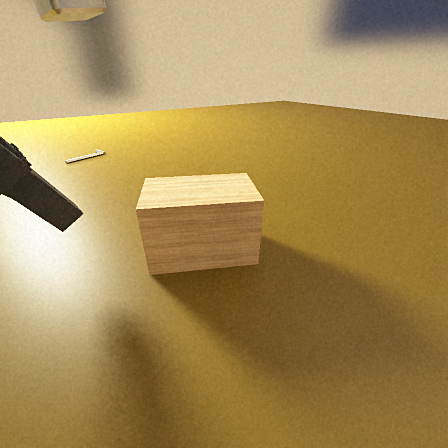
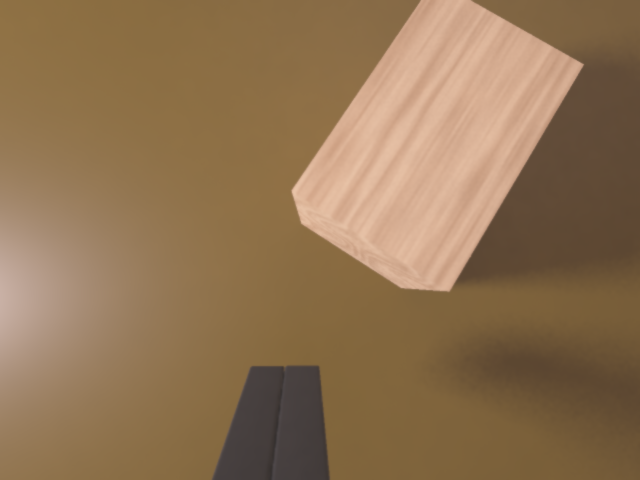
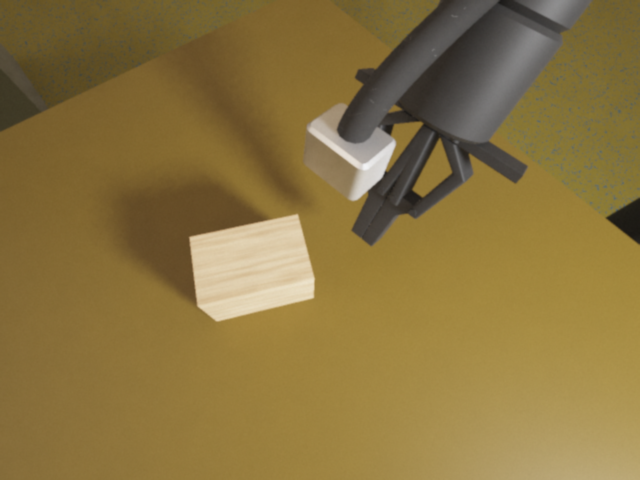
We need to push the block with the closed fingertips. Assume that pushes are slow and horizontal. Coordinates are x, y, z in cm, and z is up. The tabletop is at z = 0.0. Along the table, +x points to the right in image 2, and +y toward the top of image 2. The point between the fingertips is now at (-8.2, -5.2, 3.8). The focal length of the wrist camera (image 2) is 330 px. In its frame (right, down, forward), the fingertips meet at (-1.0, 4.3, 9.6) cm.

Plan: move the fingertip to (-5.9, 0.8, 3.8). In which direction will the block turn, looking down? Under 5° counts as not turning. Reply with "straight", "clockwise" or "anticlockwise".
clockwise

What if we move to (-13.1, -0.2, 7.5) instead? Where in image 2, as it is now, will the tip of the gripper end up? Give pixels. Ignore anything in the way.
(23, 180)

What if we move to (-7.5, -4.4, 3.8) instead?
(310, 358)

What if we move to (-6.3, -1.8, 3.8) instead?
(348, 269)
